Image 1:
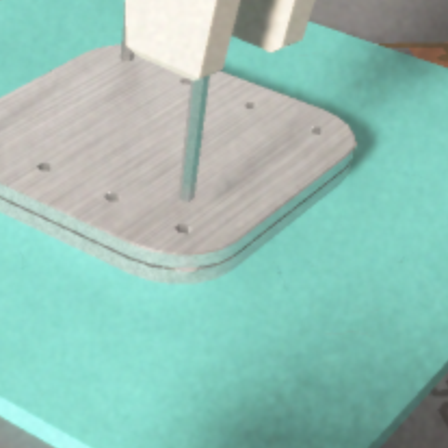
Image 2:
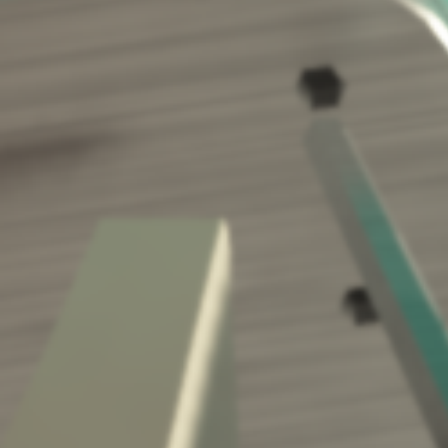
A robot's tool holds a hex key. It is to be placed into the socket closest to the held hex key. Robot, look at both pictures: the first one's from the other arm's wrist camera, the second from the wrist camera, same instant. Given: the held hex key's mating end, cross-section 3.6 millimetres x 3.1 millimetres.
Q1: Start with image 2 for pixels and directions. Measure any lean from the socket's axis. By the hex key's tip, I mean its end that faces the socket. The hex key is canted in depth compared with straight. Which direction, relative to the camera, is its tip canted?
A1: Away from the camera
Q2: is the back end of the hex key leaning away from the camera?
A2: no
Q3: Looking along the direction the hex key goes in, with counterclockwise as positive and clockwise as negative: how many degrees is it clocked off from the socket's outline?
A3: -8.5°
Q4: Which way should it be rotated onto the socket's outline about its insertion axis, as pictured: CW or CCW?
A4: CCW
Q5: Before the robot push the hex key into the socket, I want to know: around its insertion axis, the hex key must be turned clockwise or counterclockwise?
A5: Counterclockwise
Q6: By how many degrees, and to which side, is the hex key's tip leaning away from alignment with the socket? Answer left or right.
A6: 9.2 degrees, left
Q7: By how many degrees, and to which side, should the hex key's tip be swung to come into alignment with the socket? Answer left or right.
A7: 9.2 degrees, right
